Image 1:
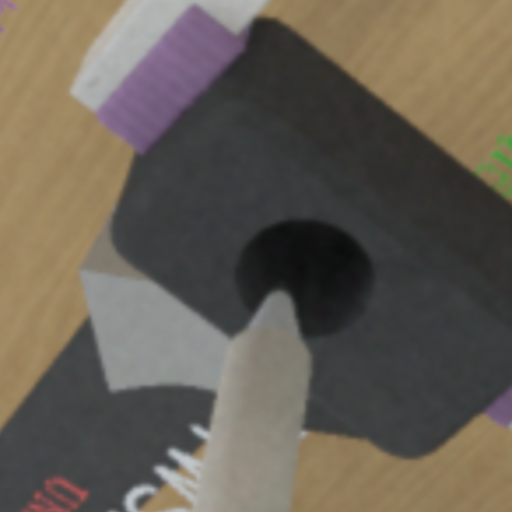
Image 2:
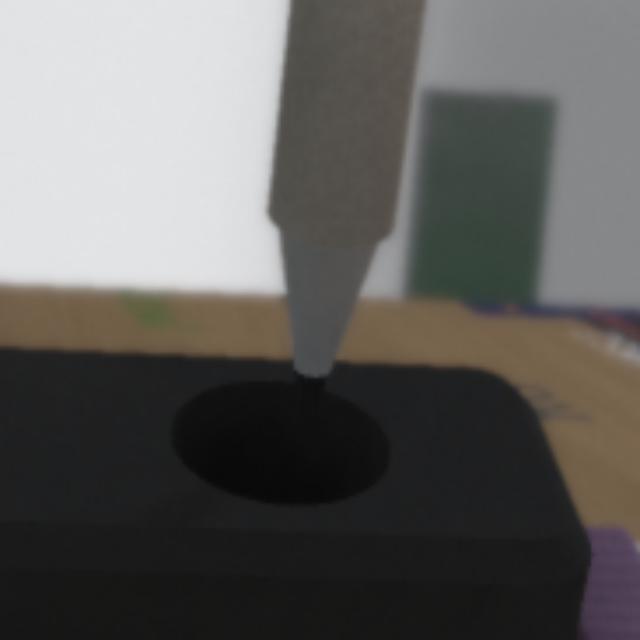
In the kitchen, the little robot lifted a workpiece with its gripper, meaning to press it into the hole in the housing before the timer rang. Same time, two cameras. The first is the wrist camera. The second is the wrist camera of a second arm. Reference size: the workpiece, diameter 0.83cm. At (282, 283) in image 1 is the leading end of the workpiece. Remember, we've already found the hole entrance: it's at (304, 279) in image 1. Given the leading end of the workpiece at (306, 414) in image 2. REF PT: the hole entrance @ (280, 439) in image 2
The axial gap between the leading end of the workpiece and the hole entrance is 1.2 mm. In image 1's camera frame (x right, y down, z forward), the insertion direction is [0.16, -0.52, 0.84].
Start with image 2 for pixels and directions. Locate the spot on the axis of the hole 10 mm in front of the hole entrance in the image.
(295, 307)
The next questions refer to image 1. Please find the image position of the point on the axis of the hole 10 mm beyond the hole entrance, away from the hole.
(296, 331)
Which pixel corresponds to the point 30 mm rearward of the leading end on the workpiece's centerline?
(250, 456)
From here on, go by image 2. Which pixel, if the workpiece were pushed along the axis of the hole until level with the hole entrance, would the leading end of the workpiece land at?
(304, 430)
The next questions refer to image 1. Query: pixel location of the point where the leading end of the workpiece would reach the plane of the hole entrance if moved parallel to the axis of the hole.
(284, 277)
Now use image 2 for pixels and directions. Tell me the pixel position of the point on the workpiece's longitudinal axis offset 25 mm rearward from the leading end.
(349, 66)
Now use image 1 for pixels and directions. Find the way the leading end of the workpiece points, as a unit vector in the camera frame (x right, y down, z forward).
[0.16, -0.51, 0.84]
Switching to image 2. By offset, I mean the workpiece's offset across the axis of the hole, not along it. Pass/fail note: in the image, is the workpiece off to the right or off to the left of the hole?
Off to the right
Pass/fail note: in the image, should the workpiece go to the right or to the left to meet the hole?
To the left
